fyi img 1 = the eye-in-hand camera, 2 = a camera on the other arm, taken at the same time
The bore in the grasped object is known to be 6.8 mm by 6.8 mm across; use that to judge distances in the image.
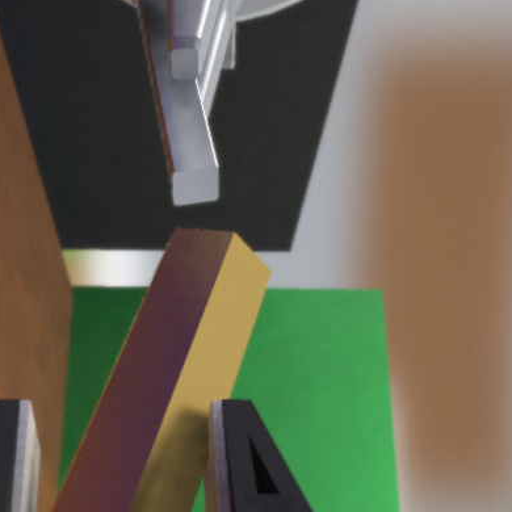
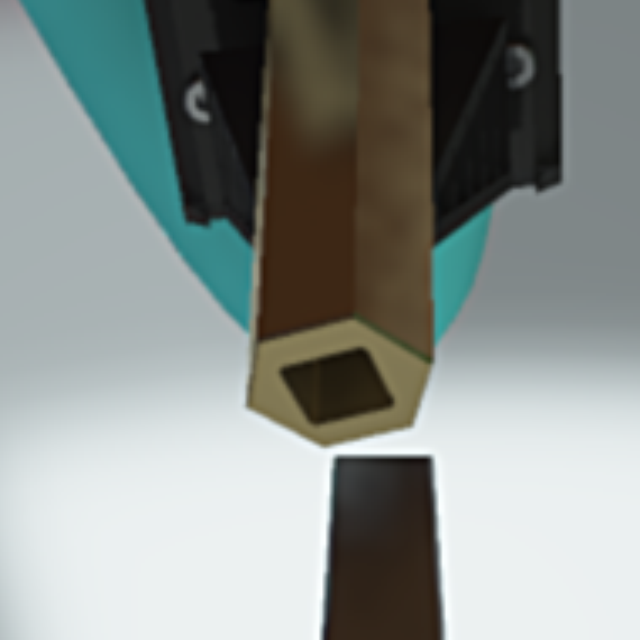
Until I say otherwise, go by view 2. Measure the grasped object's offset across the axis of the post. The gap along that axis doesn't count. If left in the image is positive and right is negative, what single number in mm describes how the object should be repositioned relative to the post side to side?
-3.3 mm
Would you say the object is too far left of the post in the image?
Yes
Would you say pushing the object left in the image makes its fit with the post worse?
Yes
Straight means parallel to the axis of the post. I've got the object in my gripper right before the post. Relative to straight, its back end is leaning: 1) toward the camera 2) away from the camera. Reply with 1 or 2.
1
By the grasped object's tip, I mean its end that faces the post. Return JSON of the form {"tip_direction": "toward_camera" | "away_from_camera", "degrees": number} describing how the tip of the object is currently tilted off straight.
{"tip_direction": "away_from_camera", "degrees": 25.9}
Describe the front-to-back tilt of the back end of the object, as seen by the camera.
Leaning toward the camera
